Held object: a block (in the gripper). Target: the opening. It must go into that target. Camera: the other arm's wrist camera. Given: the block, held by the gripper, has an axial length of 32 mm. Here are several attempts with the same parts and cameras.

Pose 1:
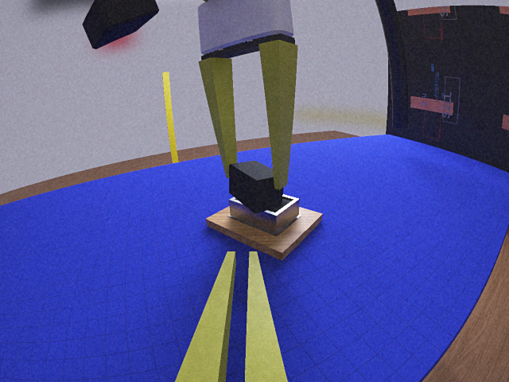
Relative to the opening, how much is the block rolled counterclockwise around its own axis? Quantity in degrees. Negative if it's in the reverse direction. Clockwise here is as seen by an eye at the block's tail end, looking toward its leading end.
-18

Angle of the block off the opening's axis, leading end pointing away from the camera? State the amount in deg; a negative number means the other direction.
+1

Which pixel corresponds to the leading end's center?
x=254, y=199

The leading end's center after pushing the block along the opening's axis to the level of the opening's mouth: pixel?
x=254, y=205

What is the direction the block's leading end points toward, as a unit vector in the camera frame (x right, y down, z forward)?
[-0.05, 0.91, 0.41]

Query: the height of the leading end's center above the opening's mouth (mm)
7

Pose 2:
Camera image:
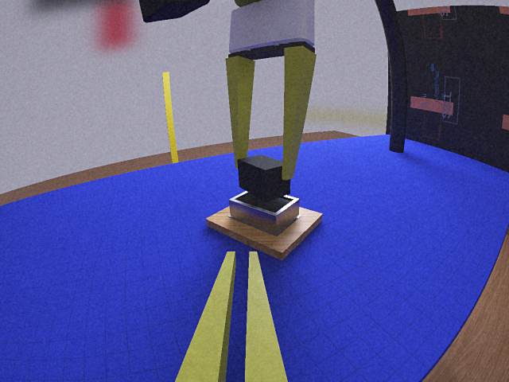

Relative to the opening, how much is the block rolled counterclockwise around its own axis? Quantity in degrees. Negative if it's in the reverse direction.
-17

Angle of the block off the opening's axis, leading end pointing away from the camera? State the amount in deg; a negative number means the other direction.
0

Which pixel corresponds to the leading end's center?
x=263, y=190

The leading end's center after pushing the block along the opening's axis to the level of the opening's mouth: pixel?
x=263, y=198

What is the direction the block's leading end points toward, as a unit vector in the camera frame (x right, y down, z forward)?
[0.04, 0.92, 0.40]

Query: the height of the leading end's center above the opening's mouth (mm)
9

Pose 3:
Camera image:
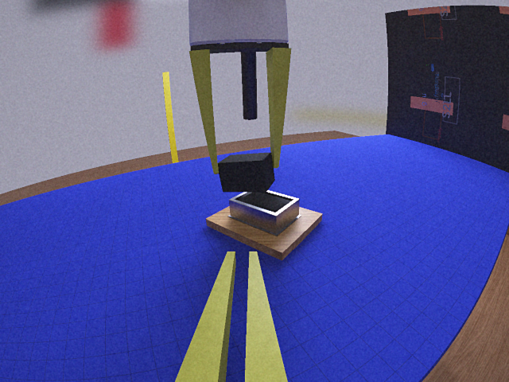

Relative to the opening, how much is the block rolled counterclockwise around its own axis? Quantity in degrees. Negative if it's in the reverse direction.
+19

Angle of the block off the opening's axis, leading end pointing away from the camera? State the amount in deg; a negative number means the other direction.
-1

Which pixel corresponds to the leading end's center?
x=249, y=186

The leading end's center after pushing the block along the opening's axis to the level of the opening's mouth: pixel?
x=249, y=197

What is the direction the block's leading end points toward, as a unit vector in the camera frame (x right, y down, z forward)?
[0.15, 0.91, 0.37]

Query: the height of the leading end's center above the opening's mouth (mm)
13

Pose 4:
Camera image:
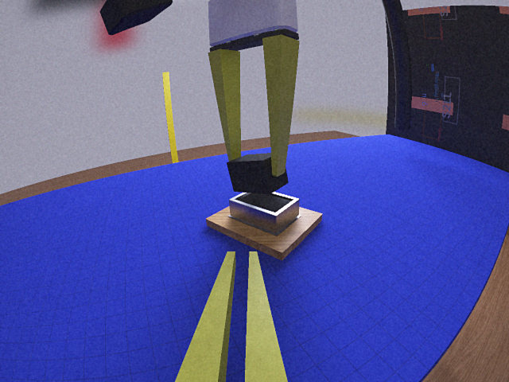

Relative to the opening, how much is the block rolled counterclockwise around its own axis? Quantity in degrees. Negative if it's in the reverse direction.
-2

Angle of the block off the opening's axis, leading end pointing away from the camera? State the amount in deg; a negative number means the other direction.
-5

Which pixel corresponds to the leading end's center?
x=260, y=187

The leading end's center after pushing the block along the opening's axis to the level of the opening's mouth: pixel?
x=261, y=201

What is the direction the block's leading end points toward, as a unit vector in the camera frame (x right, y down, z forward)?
[0.21, 0.93, 0.30]

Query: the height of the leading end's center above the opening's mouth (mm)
15

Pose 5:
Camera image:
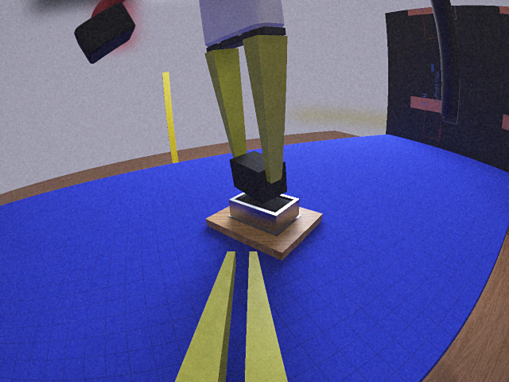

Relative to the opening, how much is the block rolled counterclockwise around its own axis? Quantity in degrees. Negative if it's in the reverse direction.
-15

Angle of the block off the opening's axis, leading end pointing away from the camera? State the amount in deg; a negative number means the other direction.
+6

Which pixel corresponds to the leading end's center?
x=259, y=189

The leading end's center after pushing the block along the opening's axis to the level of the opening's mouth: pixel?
x=260, y=201

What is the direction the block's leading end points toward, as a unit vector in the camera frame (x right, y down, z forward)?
[0.12, 0.86, 0.49]

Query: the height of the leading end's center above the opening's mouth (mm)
14

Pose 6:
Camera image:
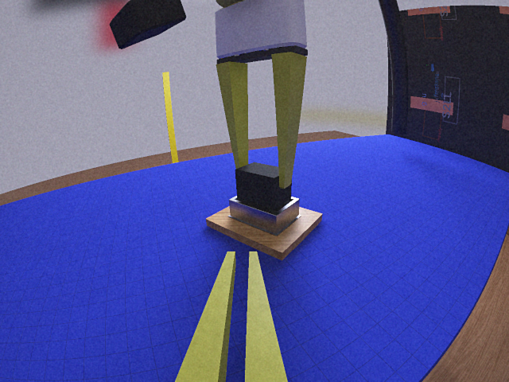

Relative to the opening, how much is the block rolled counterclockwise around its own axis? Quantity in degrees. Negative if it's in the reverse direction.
0

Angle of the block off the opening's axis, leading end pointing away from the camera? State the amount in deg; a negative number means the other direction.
0

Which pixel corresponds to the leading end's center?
x=263, y=198

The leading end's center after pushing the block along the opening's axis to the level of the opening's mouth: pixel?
x=264, y=199

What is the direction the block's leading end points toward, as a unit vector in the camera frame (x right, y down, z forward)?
[0.04, 0.92, 0.40]

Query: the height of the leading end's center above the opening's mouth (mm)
1

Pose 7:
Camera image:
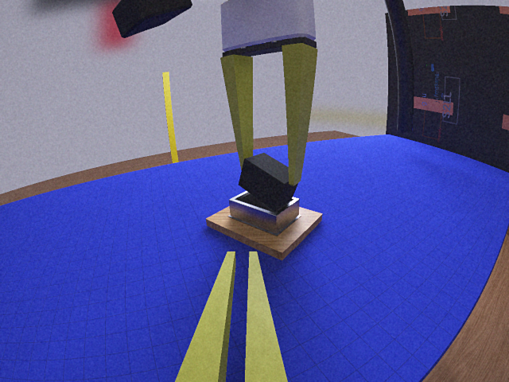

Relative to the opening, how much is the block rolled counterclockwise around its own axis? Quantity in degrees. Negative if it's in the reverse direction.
-1

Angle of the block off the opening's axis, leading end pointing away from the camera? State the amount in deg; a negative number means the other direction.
+12

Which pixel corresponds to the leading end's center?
x=264, y=192

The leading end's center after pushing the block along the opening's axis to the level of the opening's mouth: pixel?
x=265, y=200

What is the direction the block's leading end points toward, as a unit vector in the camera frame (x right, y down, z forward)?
[-0.23, 0.79, 0.57]

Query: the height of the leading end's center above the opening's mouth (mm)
8

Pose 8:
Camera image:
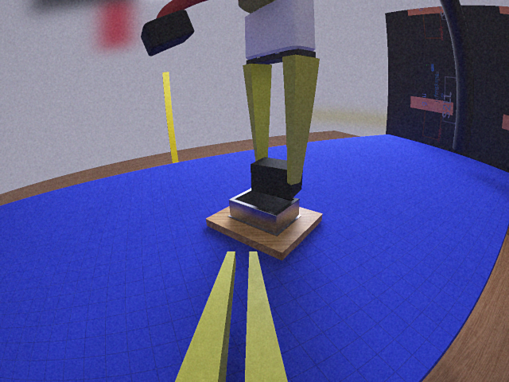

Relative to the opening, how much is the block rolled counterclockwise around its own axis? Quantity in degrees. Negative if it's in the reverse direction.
+8

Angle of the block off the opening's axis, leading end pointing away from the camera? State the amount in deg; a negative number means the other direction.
+1

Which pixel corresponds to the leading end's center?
x=276, y=190

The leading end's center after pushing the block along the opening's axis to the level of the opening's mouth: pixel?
x=276, y=191

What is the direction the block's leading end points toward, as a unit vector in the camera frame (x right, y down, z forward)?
[0.02, 0.91, 0.41]

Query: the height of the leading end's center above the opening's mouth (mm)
2
